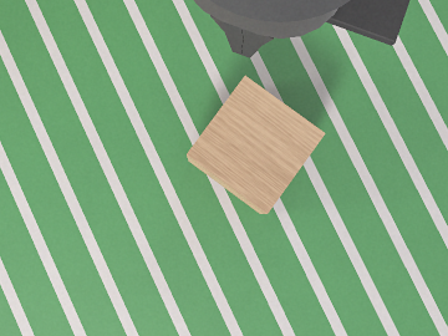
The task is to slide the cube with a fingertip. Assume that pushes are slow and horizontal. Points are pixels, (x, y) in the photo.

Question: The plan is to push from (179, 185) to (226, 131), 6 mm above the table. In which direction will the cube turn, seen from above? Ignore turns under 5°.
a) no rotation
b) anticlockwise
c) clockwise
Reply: c
